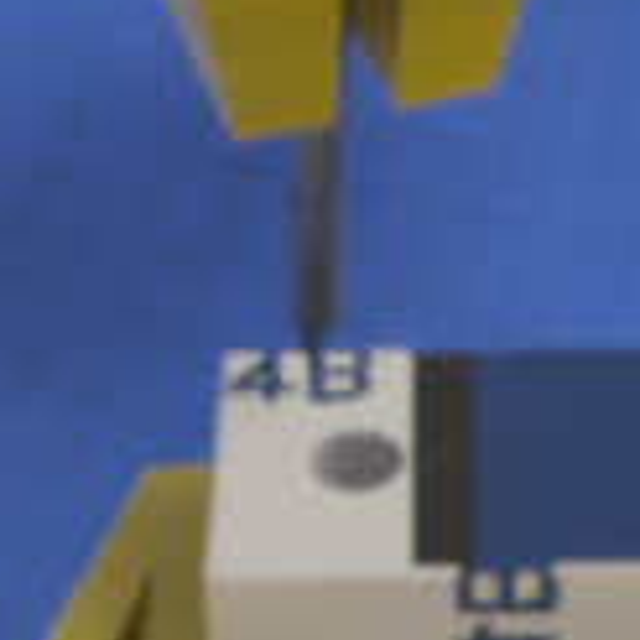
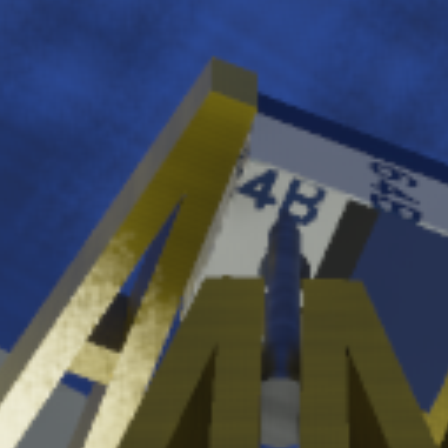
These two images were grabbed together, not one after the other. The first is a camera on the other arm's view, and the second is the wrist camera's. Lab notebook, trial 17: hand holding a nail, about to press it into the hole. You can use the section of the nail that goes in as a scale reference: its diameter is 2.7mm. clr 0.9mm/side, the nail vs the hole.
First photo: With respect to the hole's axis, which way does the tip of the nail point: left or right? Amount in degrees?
left, 3 deg
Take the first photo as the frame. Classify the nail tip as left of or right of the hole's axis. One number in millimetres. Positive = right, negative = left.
-1.9
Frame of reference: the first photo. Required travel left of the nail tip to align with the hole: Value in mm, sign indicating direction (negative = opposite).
-1.9
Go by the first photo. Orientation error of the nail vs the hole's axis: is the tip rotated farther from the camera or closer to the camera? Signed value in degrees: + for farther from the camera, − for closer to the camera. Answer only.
7
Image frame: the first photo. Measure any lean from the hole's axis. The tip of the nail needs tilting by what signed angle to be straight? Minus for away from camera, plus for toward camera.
+7°
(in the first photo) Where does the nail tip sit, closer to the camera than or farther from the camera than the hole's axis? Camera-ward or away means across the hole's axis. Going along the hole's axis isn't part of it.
farther
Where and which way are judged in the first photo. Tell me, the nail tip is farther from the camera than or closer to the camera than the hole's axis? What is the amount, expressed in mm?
farther, 5.9 mm
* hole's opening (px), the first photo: (357, 460)
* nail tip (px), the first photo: (312, 364)
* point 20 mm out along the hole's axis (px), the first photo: (343, 95)
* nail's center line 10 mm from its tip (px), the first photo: (315, 206)
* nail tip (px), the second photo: (285, 210)
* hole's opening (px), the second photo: (284, 271)
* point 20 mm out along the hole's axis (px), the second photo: (279, 383)
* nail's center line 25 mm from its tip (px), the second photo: (280, 386)
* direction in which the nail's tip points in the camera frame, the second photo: [0.02, -0.43, 0.90]
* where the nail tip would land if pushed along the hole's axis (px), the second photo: (285, 204)
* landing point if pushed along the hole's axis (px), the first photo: (313, 385)
